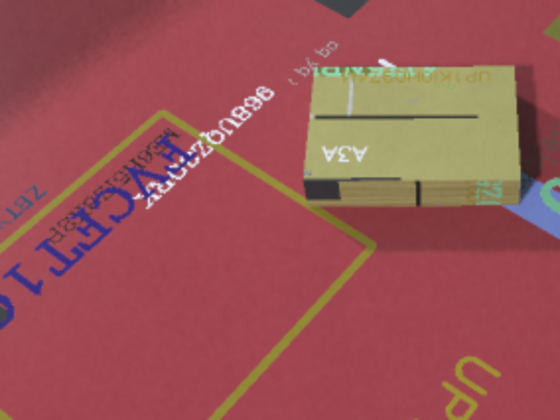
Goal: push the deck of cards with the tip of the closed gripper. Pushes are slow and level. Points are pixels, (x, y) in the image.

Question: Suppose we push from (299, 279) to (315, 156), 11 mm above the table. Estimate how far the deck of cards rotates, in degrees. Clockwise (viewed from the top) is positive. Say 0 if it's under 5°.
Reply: 20
